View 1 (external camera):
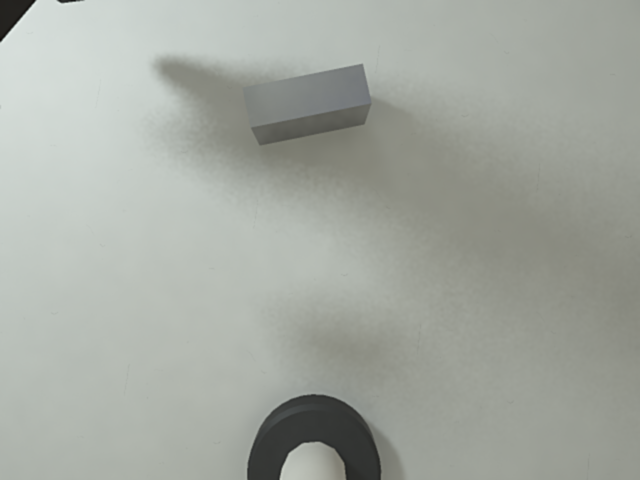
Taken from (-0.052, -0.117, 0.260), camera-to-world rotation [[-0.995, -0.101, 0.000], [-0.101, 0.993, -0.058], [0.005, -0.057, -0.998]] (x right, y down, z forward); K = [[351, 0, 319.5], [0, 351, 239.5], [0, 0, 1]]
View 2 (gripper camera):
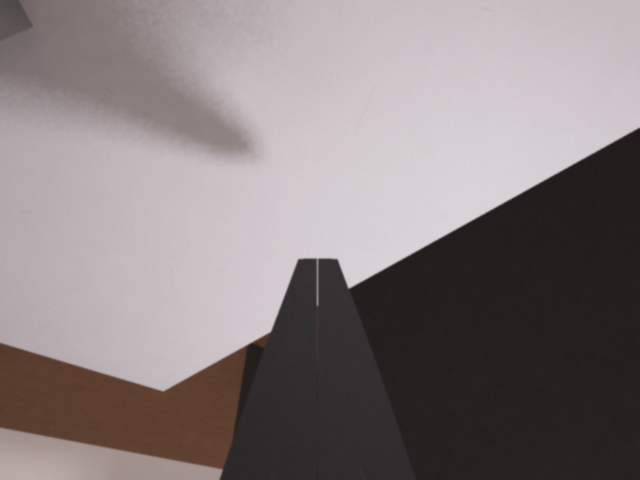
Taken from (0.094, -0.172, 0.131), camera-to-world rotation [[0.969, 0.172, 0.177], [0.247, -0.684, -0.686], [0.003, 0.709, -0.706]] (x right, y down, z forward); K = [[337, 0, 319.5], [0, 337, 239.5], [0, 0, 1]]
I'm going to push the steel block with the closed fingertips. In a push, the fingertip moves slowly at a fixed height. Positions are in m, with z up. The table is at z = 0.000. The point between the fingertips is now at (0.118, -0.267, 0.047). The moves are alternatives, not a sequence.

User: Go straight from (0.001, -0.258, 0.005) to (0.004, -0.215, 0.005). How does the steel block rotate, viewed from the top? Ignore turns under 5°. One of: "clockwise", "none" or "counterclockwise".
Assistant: counterclockwise

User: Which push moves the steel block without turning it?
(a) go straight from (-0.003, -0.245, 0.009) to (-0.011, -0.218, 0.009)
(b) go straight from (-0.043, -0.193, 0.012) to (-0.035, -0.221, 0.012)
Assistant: (b)

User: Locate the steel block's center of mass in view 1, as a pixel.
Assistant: (307, 107)
